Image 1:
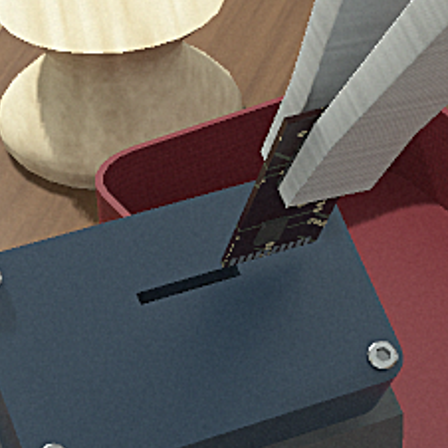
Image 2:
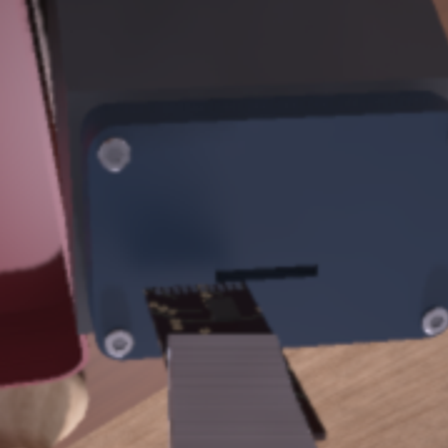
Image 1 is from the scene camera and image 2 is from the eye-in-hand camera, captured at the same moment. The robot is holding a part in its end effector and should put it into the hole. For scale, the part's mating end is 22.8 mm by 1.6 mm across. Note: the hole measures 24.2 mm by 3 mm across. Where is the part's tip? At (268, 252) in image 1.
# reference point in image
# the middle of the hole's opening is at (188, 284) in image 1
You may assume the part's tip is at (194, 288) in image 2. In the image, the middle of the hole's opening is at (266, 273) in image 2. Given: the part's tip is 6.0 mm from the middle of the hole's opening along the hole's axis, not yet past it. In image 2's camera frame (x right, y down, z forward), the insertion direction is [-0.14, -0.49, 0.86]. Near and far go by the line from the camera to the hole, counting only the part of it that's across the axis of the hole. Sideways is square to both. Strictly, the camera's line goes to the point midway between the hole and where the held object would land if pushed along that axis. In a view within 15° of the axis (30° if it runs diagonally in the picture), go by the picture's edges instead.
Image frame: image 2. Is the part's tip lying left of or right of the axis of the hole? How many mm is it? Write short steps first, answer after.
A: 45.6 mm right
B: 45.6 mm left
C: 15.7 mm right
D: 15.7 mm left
Tip at (194, 288), hole at (266, 273)
Gap along the axis ≈ 6.0 mm
Pushed straight in, it lands at (190, 277)
Its miss has a component of 69.0 px left
Scale that way ≈ 4.4 px/mm
Offset = 69.0 / 4.4 = 15.7 mm
So: D
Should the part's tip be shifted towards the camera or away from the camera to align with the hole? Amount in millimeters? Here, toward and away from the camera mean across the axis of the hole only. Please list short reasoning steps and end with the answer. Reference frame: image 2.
Image 2: tip at (194, 288), hole at (266, 273)
Image 1: tip at (268, 252), hole at (188, 284)
Let g be the gap along the axis, d the offset away from image 2's camera, and s the offset to the right in image 2
s ≈ -15.7 mm
In image 2 it looks -6.3 mm out along the axis: 0.46 g + 0.89 d + 0.07 s = -6.3
In image 1 it looks 13.9 mm across the axis (right is positive): -0.93 d - 0.35 s = 13.9
Solving: g = 6.2 mm, d = -9.0 mm
So: 9.0 mm away
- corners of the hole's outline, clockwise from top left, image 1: (135, 293), (236, 264), (240, 275), (140, 304)
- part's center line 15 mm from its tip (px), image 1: (283, 221)
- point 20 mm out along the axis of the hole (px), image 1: (203, 244)
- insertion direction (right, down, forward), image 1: [-0.17, 0.40, 0.90]
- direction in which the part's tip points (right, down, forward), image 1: [-0.19, 0.40, 0.90]
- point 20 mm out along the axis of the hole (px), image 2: (290, 310)
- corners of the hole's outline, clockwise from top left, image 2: (215, 271), (318, 264), (317, 276), (215, 283)
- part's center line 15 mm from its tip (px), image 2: (206, 316)
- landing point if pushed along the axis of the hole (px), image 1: (262, 263)
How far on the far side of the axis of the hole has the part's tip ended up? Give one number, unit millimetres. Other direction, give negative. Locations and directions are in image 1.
+12.0
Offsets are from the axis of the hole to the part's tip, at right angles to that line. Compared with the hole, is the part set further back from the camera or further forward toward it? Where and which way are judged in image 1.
Further back
